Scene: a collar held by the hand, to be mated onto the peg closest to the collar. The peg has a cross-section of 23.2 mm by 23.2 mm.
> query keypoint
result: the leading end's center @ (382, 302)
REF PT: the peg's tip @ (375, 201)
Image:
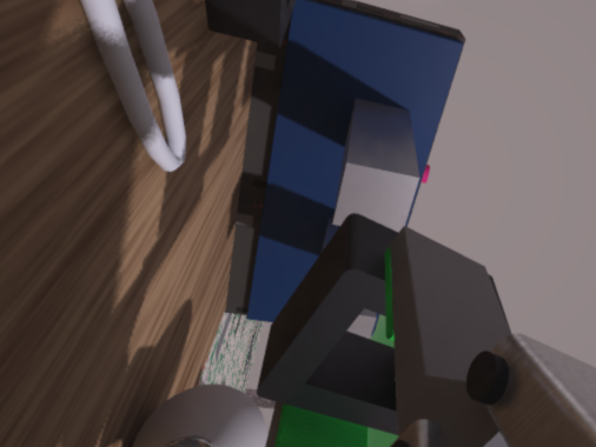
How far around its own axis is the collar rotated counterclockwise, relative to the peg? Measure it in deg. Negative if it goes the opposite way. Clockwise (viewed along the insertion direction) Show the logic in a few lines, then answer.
Across its leading end, its midline runs from (306, 272) to (448, 329)
Matched to the peg, that would run from (298, 292) to (460, 312)
So it's rolled about 18° clockwise
Final answer: -18
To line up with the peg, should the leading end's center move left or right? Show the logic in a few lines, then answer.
Leading end at (382, 302), peg at (375, 201)
Gap along the axis ≈ 45.9 mm
Pushed straight on, it lands at (382, 202)
Its miss has a component of 6.8 px right
Scale that way ≈ 3.13 px/mm
Offset = 6.8 / 3.13 = 2.2 mm
Final answer: Left
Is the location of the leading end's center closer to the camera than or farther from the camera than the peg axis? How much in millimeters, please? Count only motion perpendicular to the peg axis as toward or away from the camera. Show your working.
Leading end at (382, 302), peg at (375, 201)
Gap along the axis ≈ 45.9 mm
Pushed straight on, it lands at (382, 202)
Its miss has a component of 0.8 px farther from the camera
Scale that way ≈ 2.65 px/mm
Offset = 0.8 / 2.65 = 0.3 mm
Final answer: 0.3 mm farther
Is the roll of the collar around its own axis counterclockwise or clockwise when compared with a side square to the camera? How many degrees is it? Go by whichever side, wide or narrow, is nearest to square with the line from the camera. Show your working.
Across its leading end, its midline runs from (306, 272) to (448, 329)
Square to the camera, that would run from (297, 309) to (463, 296)
So it's rolled about 33° clockwise
Final answer: 33° clockwise
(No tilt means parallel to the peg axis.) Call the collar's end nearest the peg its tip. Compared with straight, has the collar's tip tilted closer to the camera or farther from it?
Closer to the camera.
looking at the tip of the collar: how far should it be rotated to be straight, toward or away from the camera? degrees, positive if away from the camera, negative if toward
+2°
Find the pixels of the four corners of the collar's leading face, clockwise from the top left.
(351, 209), (496, 277), (406, 375), (267, 328)
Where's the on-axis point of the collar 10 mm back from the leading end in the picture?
(383, 335)
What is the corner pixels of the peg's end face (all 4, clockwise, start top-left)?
(346, 162), (419, 177), (401, 236), (332, 224)
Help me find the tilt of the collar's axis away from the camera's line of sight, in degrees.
45
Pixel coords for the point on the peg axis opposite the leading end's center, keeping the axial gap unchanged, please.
(373, 302)
